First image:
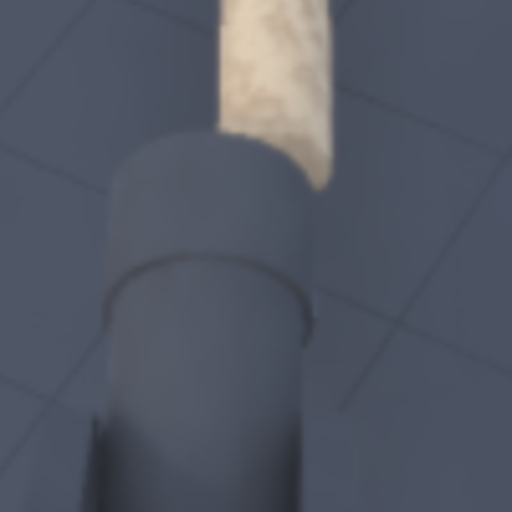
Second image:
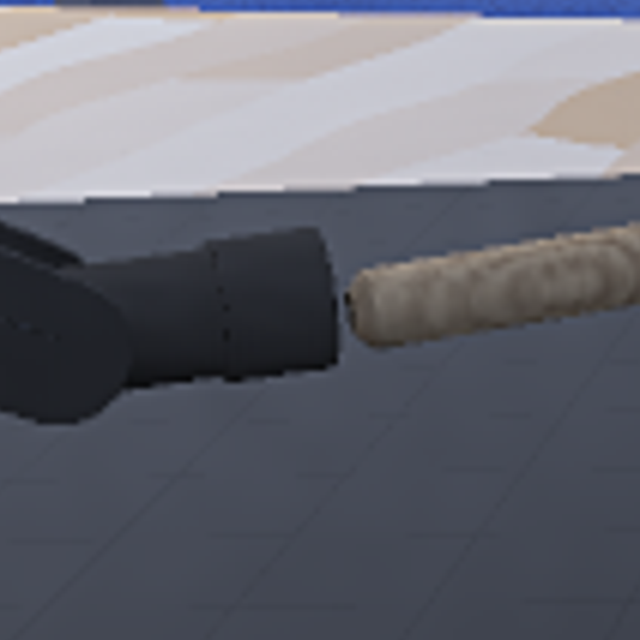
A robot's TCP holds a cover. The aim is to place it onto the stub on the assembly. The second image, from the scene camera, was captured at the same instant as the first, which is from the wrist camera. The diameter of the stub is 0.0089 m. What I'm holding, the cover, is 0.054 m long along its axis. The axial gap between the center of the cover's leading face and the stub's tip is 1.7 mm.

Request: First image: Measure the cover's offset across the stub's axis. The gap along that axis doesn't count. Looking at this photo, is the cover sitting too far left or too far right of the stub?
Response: It's sitting too far left.

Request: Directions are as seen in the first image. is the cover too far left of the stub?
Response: yes

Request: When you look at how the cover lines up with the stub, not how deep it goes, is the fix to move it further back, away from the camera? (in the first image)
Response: Yes

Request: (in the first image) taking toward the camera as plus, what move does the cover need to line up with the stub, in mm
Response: -1 mm
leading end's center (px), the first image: (212, 196)
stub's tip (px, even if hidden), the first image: (274, 188)
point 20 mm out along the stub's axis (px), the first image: (273, 398)
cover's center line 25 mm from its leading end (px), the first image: (201, 462)
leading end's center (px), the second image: (325, 296)
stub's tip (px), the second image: (350, 313)
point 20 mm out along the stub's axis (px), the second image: (168, 344)
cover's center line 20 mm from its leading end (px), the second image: (143, 322)
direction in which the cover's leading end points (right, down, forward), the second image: [0.97, -0.13, 0.21]
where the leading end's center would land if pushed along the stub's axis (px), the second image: (340, 294)
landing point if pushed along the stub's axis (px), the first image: (213, 179)
